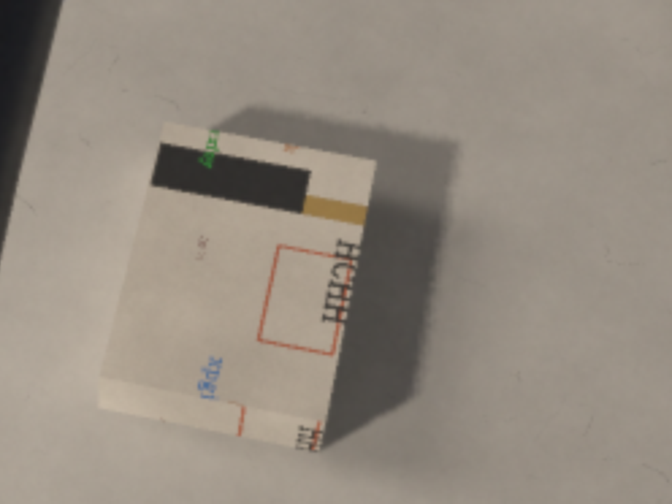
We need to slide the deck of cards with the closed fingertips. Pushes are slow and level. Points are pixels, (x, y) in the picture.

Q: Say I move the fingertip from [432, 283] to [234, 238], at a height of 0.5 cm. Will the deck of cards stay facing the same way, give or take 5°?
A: No
